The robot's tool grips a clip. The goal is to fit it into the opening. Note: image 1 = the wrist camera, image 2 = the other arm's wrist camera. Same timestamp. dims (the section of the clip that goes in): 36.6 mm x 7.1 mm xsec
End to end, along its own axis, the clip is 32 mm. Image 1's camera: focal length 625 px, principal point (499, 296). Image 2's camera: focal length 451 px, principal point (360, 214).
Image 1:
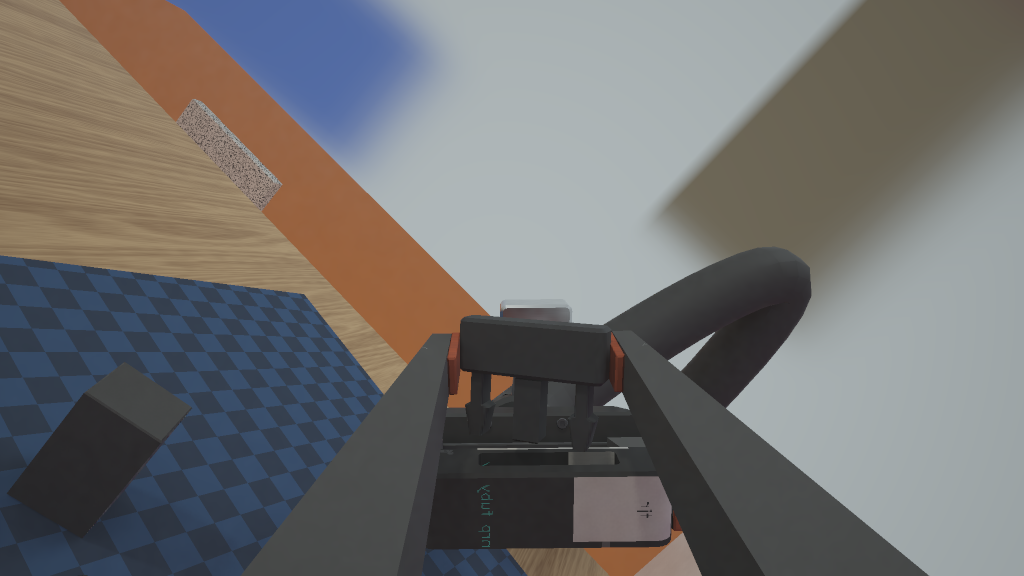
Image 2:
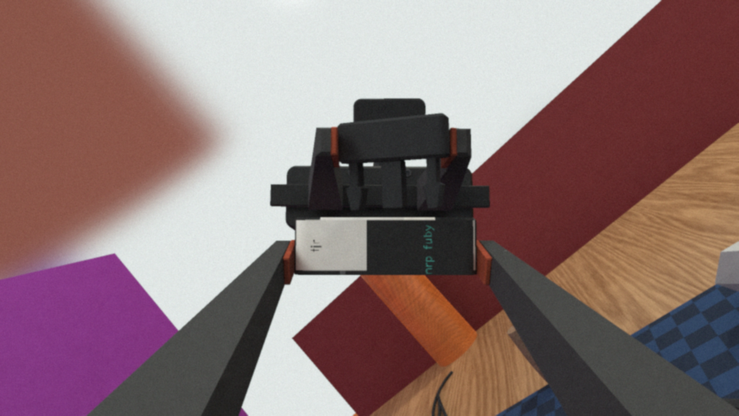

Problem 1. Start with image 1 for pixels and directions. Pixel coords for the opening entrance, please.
(548, 458)

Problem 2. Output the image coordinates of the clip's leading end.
(529, 439)

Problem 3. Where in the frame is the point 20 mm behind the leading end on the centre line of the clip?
(532, 366)

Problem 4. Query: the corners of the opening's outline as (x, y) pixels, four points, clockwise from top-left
(478, 452), (615, 451), (620, 464), (478, 465)

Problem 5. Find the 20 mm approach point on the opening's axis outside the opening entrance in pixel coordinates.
(548, 387)

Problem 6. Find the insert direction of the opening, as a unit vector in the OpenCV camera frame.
[0.01, 0.98, 0.19]

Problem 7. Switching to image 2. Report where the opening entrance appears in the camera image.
(381, 218)

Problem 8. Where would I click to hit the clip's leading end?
(395, 208)

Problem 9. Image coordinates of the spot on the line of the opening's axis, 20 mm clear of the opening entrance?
(381, 165)

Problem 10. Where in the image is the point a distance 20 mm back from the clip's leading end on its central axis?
(393, 153)

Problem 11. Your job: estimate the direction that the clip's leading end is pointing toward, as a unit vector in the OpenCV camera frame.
[0.05, 1.00, 0.06]

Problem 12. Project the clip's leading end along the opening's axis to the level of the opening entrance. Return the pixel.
(395, 217)

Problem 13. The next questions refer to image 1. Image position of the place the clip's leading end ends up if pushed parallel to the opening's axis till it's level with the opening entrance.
(529, 451)

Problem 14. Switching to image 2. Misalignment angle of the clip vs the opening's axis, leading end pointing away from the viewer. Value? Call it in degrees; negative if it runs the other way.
6.9

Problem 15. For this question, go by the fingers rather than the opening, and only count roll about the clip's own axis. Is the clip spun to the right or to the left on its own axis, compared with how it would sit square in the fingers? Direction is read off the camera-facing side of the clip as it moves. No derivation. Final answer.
left

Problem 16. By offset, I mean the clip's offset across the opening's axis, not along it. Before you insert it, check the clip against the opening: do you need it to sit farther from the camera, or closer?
Farther

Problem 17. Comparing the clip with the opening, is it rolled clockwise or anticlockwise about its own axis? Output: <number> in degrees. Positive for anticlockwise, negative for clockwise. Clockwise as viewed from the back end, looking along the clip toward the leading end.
-20.9

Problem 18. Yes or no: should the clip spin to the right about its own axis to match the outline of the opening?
yes

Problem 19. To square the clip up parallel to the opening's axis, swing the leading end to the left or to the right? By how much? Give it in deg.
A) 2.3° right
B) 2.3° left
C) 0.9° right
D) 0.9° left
B

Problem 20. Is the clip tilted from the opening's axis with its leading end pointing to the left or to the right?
right

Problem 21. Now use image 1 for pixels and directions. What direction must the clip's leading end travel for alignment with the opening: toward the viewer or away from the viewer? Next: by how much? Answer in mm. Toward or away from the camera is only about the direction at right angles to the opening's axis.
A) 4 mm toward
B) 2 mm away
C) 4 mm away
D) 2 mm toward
A

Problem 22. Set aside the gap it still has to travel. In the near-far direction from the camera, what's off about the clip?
It's too far from the camera.
